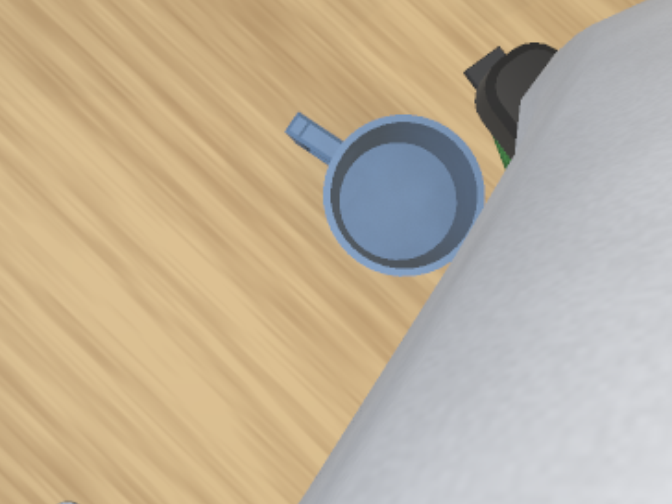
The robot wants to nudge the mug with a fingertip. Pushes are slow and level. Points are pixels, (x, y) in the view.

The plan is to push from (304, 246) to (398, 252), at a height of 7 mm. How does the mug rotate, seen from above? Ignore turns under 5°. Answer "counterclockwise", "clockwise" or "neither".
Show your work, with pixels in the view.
In the view, it goes mostly right.
The center of mass is at (390, 192).
The push's line passes below the center of mass.
Pushing right, below the center of mass, turns it counterclockwise.
Answer: counterclockwise
